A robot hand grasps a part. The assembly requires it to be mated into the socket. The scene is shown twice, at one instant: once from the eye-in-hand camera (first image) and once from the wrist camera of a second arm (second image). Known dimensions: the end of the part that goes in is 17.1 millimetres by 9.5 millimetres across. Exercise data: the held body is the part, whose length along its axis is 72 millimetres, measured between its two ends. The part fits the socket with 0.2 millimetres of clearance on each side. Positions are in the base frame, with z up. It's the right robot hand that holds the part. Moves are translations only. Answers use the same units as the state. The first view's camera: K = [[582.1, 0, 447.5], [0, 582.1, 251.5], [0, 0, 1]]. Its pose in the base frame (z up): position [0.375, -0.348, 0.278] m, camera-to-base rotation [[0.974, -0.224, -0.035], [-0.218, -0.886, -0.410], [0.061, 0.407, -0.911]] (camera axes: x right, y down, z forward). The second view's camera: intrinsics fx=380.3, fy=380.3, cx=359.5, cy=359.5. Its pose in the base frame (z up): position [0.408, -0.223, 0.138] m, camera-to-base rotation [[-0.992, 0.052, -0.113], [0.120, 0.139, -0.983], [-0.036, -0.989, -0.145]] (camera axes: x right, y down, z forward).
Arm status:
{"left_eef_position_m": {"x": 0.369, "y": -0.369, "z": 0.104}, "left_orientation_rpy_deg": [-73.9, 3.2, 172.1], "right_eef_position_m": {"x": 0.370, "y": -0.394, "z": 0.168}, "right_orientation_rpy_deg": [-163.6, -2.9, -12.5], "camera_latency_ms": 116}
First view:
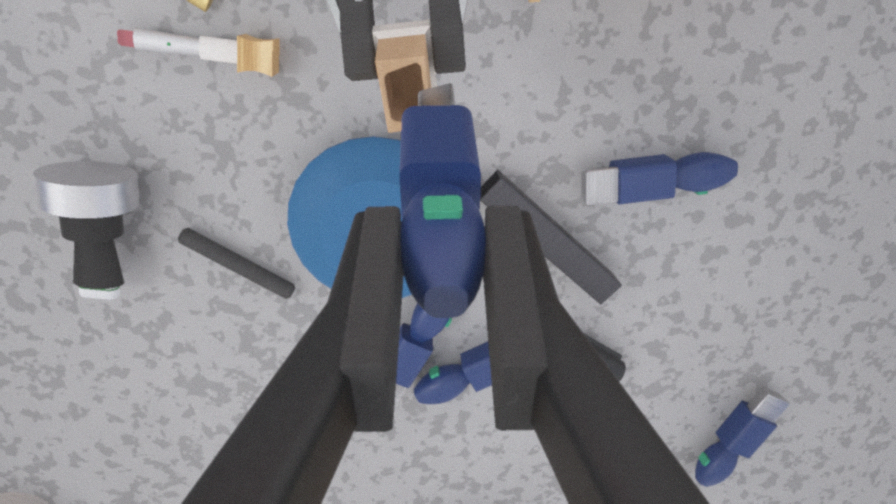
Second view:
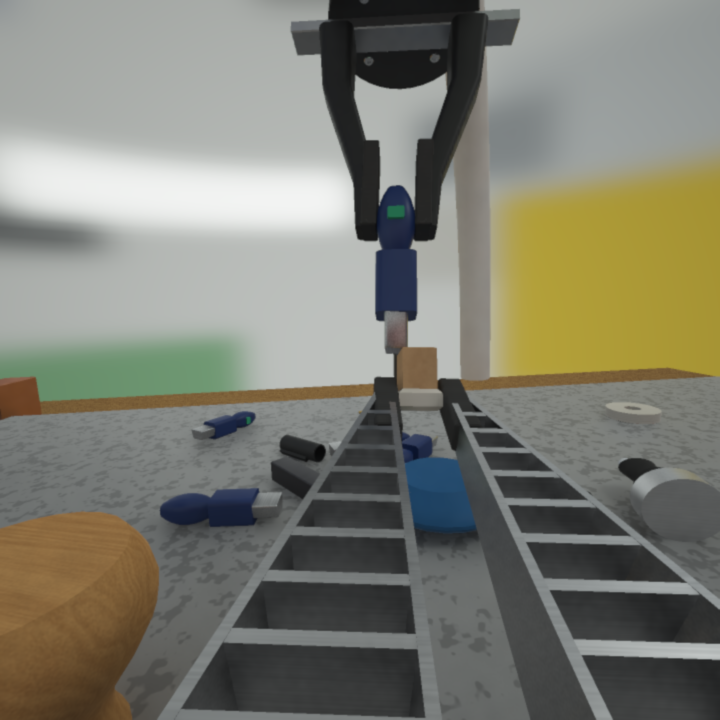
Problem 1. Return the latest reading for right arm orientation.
[-163.6, -2.9, -12.5]
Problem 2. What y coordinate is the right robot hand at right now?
-0.394 m
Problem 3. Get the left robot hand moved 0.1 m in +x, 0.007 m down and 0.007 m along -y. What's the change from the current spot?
{"x": 0.100, "y": -0.007, "z": -0.007}
